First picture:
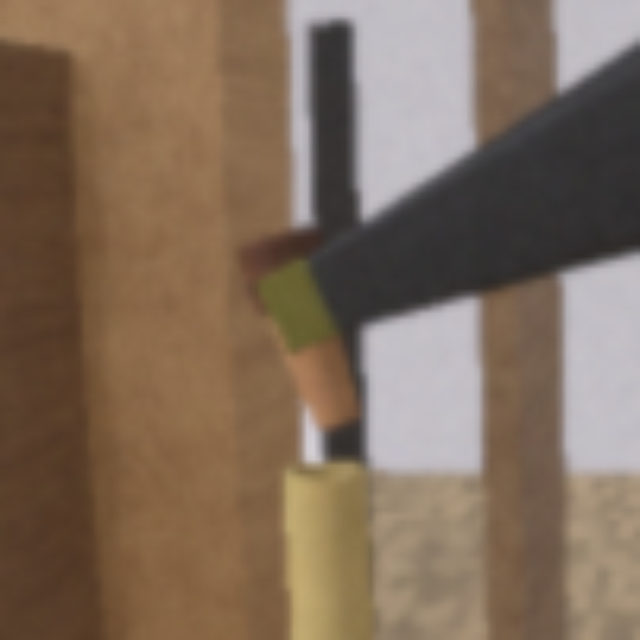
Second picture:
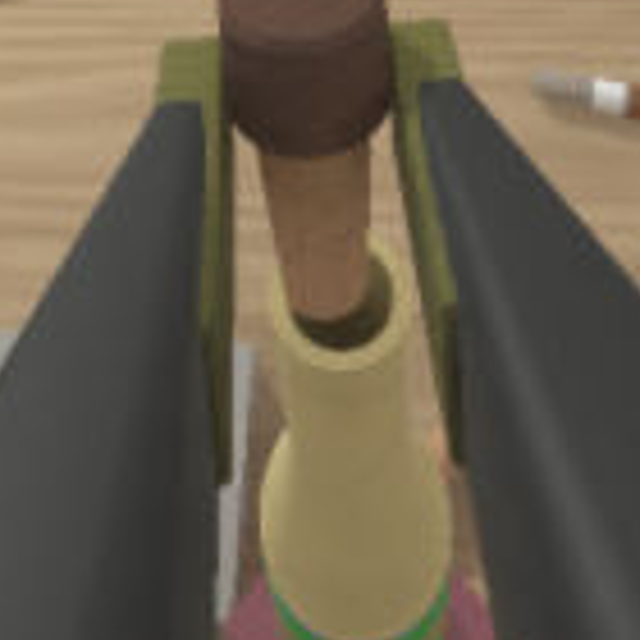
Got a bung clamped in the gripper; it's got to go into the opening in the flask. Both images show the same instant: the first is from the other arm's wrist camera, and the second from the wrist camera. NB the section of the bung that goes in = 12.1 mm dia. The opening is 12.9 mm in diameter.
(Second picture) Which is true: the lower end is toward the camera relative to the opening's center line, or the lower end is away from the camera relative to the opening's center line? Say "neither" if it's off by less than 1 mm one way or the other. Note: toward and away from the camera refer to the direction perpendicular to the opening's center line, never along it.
toward
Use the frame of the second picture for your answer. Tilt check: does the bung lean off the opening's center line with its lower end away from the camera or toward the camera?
toward
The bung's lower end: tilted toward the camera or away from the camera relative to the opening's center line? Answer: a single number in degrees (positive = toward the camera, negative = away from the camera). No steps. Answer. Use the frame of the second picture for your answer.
16
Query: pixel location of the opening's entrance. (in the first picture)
[325, 470]
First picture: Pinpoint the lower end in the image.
[337, 421]
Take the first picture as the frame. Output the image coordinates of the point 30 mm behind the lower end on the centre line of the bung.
[289, 278]
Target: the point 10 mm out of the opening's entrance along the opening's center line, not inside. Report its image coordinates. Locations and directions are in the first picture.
[322, 422]
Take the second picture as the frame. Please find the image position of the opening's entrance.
[340, 294]
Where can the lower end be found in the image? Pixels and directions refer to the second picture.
[325, 282]
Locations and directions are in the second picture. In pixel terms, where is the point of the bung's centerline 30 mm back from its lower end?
[307, 65]
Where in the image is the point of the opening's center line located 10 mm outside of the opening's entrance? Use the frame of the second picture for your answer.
[337, 253]
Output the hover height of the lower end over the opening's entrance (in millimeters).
10.4 mm
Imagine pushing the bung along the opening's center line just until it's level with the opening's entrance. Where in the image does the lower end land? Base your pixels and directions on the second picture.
[328, 324]
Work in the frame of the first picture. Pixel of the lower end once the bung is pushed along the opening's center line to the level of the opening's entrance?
[340, 472]
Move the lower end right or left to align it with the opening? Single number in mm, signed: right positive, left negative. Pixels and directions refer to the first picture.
-3.0
